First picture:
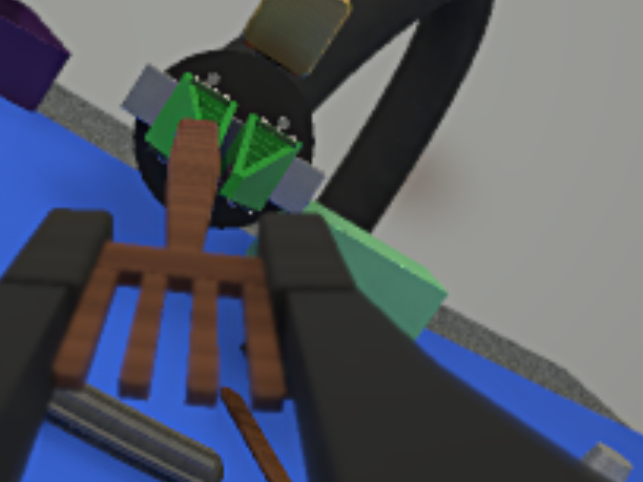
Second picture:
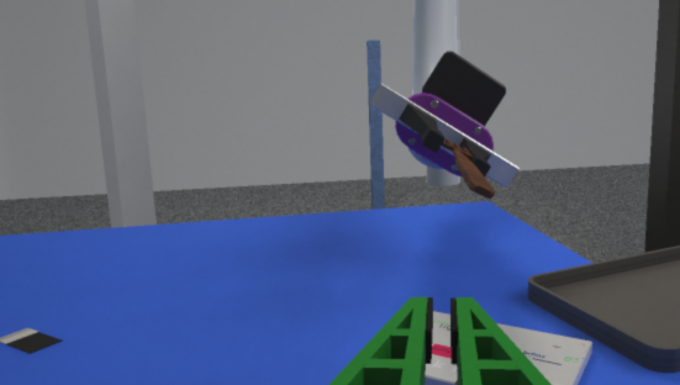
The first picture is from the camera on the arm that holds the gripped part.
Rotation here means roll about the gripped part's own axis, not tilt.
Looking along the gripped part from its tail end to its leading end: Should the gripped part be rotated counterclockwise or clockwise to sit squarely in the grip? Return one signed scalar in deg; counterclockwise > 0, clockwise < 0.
5
